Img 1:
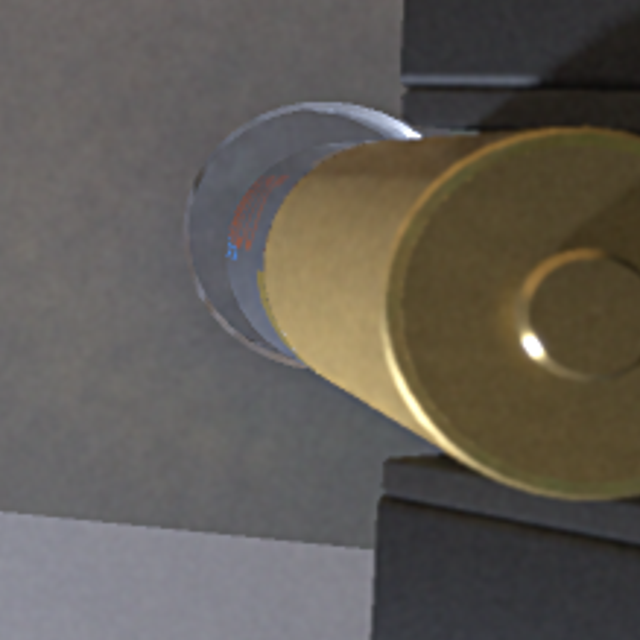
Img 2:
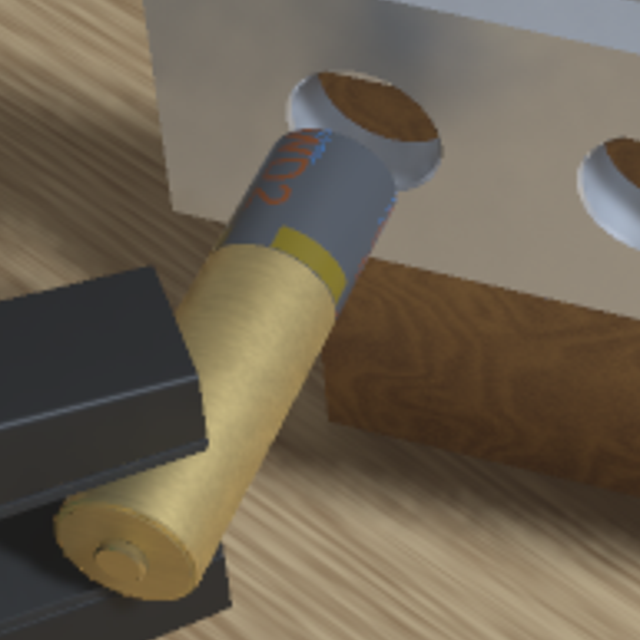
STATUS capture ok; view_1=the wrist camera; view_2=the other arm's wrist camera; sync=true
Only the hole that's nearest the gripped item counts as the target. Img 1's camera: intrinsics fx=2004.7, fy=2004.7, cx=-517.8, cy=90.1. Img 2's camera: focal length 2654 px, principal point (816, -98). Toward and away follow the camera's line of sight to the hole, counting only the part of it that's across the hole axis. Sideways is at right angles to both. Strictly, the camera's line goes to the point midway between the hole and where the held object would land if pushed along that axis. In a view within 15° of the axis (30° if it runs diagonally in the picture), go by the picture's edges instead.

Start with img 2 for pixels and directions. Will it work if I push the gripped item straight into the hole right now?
Yes. It's lined up and straight, so push it straight in.
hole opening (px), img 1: (324, 235)
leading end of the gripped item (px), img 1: (346, 256)
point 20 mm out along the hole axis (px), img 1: (384, 247)
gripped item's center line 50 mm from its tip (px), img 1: (581, 313)
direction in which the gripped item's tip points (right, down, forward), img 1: [0.24, 0.04, 0.97]
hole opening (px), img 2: (363, 132)
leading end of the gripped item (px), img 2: (334, 176)
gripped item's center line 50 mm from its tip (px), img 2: (124, 554)
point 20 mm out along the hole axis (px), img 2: (290, 264)
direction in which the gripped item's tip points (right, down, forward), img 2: [0.24, -0.61, 0.75]
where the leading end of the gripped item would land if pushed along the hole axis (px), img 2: (362, 125)
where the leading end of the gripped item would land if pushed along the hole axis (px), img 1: (325, 251)
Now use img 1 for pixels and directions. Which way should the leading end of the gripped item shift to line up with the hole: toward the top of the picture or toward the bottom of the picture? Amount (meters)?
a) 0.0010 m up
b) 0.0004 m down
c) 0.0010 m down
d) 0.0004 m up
a
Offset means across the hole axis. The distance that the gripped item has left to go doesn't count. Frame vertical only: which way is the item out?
Toward the bottom
